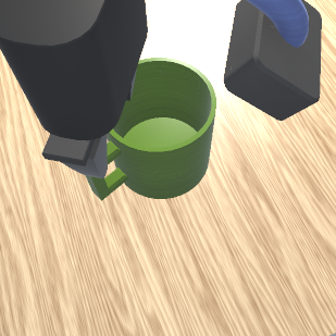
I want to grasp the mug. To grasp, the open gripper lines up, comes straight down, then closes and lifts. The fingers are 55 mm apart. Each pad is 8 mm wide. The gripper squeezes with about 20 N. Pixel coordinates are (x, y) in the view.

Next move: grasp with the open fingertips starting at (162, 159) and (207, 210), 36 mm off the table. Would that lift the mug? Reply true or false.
true
